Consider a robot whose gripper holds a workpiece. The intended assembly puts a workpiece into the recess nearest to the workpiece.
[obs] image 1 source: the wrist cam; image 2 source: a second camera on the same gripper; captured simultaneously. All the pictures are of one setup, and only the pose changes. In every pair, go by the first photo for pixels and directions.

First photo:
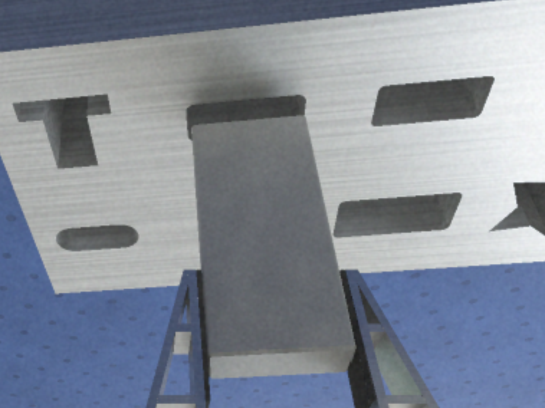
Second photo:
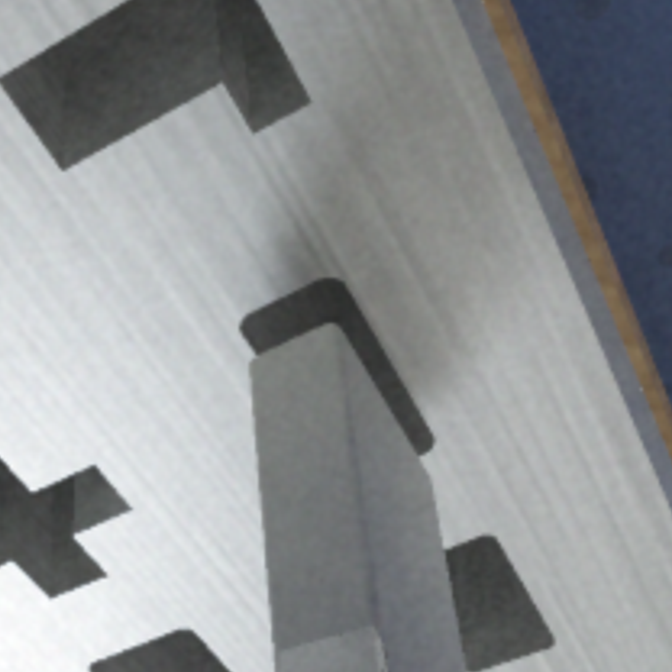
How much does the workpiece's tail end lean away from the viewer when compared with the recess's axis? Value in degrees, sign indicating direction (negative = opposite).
0
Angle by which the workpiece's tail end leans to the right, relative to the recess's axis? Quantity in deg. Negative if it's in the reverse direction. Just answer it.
0
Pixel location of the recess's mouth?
(245, 118)

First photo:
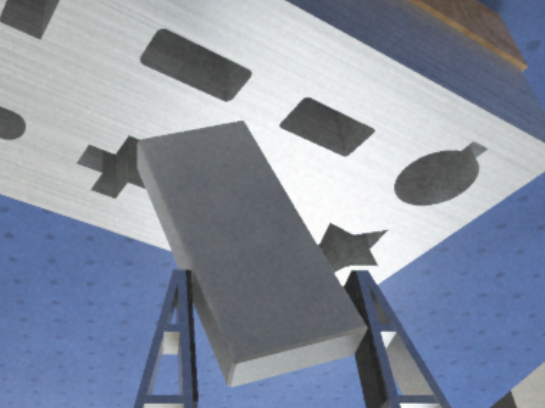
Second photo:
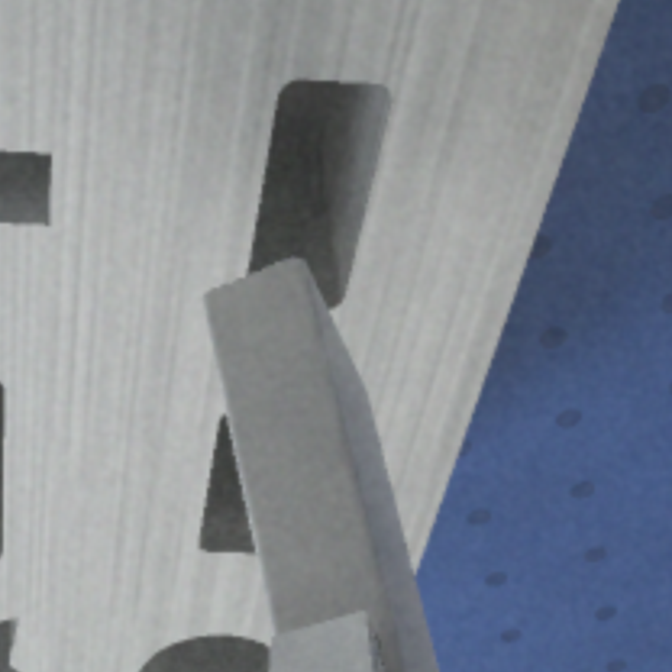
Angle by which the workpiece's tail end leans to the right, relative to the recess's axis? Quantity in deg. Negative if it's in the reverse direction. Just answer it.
+16
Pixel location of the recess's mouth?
(196, 67)
